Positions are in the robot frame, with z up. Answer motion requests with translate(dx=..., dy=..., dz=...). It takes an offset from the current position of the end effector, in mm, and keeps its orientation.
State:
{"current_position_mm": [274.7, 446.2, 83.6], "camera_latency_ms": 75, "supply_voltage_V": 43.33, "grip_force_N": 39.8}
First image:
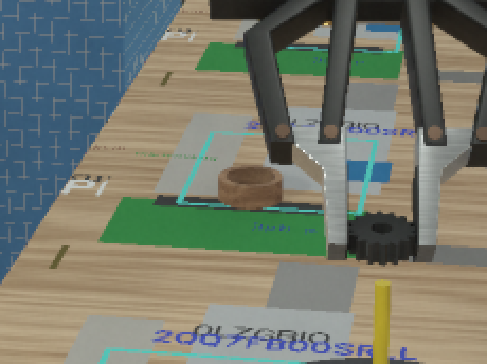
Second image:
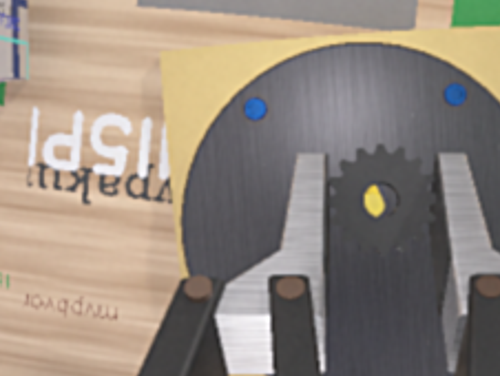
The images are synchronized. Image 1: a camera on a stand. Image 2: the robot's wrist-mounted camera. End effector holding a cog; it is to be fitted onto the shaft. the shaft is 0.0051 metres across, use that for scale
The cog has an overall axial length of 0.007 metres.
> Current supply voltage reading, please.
43.33 V

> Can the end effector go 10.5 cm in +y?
translate(dx=0.0, dy=105.0, dz=0.0)
